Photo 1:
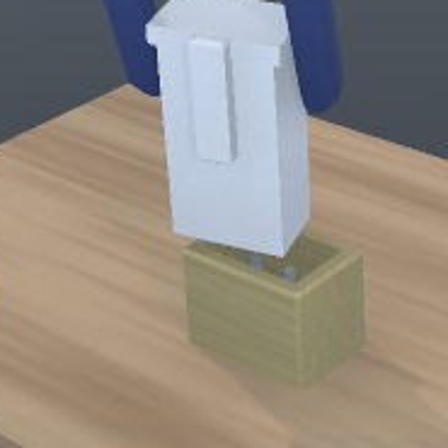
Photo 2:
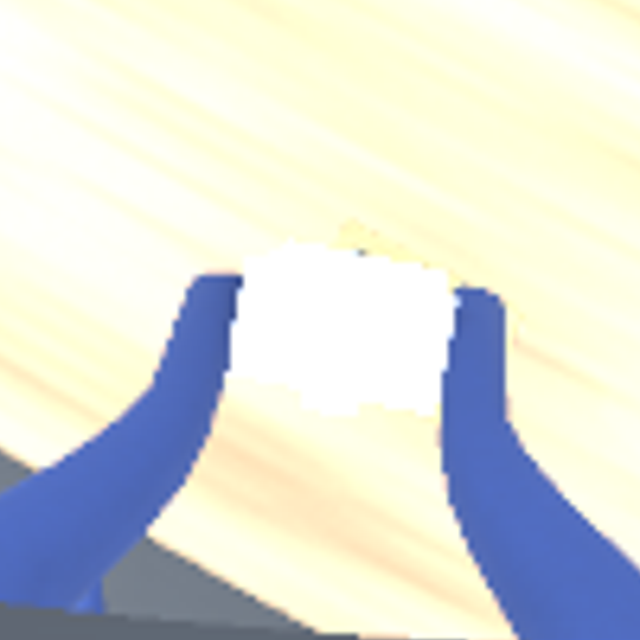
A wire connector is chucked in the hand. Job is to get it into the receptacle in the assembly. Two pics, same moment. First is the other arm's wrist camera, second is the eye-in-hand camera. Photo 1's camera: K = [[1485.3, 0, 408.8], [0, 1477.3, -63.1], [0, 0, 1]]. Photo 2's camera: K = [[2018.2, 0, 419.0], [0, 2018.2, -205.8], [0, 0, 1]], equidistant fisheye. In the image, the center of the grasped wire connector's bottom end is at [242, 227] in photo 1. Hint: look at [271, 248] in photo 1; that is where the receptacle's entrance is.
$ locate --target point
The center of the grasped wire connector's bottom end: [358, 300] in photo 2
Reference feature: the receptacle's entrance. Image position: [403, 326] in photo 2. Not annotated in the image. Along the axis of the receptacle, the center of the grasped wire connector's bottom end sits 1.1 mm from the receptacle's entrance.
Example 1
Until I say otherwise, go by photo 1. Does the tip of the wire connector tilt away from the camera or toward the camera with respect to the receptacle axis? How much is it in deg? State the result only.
Away, 7°
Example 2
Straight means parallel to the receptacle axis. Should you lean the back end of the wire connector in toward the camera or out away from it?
away
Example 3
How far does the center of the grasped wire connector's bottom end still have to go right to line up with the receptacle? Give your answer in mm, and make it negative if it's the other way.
+2.6
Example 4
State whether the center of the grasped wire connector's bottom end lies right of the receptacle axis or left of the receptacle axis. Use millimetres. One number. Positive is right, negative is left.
-2.6
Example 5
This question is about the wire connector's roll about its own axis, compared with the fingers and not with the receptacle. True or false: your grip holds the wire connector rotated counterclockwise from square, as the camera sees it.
False
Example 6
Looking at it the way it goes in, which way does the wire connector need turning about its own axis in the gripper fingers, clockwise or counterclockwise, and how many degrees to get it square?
8° counterclockwise
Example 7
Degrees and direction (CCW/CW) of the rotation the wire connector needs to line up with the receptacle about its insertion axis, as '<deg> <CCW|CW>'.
17 CW
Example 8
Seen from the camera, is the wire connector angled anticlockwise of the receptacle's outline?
Yes
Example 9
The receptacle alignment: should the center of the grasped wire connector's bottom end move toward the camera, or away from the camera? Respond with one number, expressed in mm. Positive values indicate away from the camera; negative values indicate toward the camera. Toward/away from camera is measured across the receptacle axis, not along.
-2.6
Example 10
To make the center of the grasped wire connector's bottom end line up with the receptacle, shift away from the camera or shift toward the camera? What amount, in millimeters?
Toward, 2.6 mm
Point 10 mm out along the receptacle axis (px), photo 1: [266, 154]
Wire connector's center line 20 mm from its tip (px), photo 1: [231, 50]
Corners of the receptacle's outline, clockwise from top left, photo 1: [201, 245], [250, 215], [342, 250], [294, 283]
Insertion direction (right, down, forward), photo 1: [0.02, 0.94, 0.33]
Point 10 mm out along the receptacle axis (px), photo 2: [395, 323]
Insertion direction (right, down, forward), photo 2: [0.05, 0.28, 0.96]
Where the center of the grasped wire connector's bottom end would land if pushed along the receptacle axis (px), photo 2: [359, 301]
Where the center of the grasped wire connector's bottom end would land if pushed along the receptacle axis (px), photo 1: [243, 236]
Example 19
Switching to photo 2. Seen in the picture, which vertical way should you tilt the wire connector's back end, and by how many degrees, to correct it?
Up, 7°
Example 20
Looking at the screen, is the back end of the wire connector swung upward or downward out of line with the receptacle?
downward
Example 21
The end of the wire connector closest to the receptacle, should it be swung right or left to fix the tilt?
It should be swung right.
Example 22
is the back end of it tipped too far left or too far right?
right
